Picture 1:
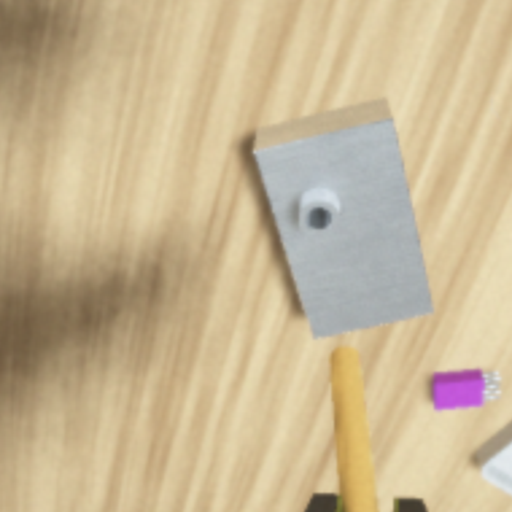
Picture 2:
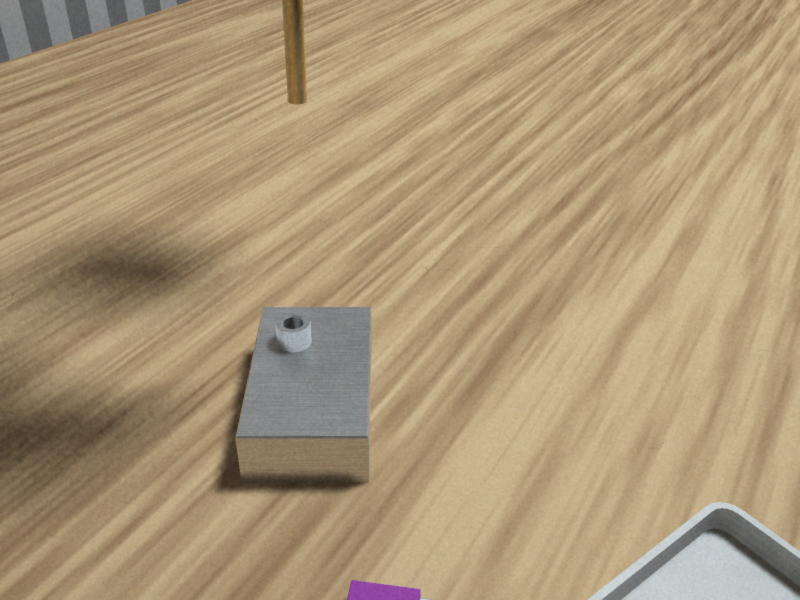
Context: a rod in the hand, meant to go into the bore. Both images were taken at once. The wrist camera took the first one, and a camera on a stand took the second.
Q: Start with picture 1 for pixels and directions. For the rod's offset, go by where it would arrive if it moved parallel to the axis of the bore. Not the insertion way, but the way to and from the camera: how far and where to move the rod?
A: 10.6 mm farther from the camera
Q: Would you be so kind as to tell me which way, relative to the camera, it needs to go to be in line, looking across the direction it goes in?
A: Away from the camera
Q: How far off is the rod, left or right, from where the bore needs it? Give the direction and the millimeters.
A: 4.1 mm right
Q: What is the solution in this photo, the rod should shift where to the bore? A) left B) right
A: A
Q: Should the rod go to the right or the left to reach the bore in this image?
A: The left
